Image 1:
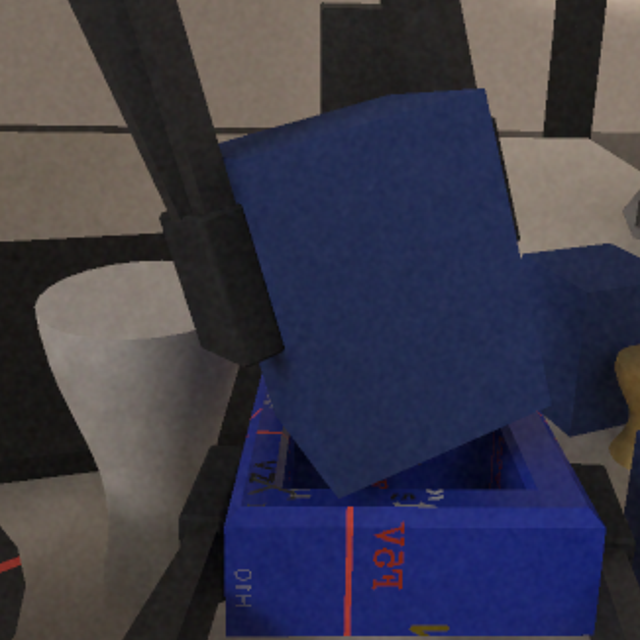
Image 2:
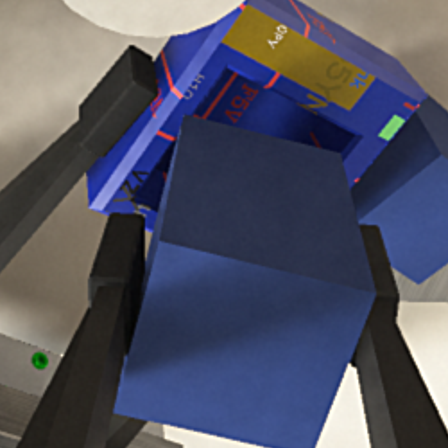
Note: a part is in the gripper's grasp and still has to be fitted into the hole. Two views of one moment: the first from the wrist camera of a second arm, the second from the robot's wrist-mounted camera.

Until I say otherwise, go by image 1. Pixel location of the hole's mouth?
(397, 430)

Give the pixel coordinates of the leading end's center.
(402, 410)

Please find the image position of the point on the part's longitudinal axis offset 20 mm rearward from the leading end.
(366, 275)

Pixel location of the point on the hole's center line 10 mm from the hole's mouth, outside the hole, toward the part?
(400, 365)

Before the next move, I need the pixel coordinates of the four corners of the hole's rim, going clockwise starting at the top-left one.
(295, 386), (486, 389), (528, 486), (281, 484)

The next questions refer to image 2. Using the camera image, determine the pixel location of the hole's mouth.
(248, 167)

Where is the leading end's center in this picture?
(241, 202)

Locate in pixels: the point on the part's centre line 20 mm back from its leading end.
(240, 266)

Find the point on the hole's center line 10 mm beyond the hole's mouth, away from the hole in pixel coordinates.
(261, 200)

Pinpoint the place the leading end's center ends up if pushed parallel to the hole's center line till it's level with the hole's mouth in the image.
(235, 185)

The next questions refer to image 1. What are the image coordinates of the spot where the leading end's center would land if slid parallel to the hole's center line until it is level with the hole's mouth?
(401, 445)

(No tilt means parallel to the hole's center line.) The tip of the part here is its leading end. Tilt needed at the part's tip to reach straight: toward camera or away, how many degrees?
Toward, 2°

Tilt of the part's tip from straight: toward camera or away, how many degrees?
Away, 2°

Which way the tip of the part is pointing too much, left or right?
It points too much to the right.

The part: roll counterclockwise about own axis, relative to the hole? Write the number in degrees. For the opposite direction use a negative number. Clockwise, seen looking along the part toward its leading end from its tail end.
19

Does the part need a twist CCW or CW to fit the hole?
It needs a 19° twist CW.

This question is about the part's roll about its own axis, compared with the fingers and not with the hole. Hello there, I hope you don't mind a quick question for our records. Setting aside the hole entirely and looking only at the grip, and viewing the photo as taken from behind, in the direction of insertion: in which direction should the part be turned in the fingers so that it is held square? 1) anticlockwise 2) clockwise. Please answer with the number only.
1

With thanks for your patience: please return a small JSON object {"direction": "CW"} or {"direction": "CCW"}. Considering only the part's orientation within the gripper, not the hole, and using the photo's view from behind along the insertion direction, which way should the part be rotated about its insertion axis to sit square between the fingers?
{"direction": "CCW"}

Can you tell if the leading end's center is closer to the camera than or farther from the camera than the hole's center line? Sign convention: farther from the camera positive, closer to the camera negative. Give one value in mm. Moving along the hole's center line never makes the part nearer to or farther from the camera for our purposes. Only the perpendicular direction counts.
-4.7

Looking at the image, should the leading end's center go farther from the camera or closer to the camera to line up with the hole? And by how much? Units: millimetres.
4.7 mm farther

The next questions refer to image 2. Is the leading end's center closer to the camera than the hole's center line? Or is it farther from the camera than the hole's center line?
Farther
